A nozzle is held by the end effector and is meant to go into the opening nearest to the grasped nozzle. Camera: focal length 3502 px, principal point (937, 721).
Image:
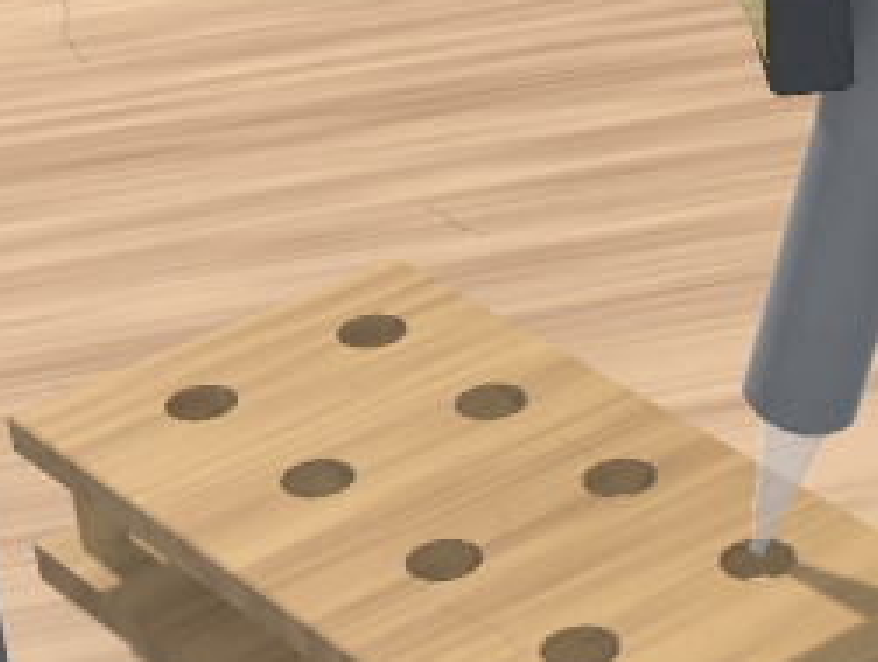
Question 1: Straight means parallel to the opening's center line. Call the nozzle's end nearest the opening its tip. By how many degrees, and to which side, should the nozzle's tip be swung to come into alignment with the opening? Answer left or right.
17 degrees, right
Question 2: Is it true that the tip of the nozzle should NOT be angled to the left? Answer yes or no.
yes
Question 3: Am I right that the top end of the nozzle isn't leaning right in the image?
No
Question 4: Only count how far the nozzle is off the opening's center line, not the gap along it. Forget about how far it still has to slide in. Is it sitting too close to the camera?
No
